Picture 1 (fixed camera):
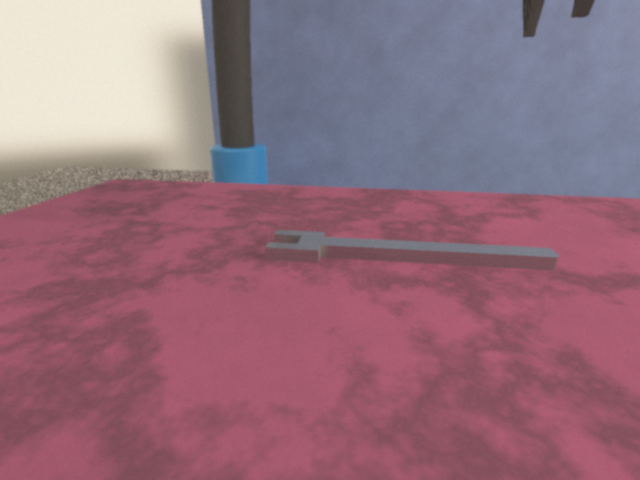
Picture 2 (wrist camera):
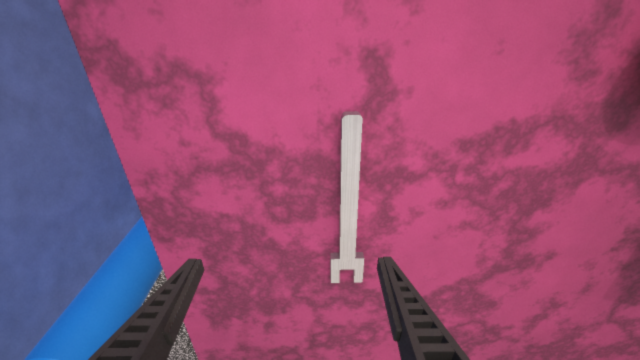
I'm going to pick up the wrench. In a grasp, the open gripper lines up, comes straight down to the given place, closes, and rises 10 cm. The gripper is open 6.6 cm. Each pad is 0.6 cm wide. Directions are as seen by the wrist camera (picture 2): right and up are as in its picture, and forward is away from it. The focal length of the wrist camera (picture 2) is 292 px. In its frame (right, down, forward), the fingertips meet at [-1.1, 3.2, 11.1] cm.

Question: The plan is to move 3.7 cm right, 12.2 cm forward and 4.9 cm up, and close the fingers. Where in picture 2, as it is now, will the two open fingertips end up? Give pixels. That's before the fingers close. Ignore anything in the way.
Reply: [311, 159] and [393, 158]

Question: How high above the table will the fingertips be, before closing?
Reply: 0.6 cm

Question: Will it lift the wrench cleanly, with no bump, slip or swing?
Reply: Yes.

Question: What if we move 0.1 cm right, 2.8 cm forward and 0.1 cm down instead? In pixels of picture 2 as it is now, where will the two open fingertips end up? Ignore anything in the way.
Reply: [229, 249] and [368, 248]

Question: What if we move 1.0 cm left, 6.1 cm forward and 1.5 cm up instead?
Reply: [228, 207] and [340, 206]

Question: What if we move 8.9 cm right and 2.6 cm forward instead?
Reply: [416, 248] and [556, 246]

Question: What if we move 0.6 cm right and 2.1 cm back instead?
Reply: [194, 284] and [408, 281]
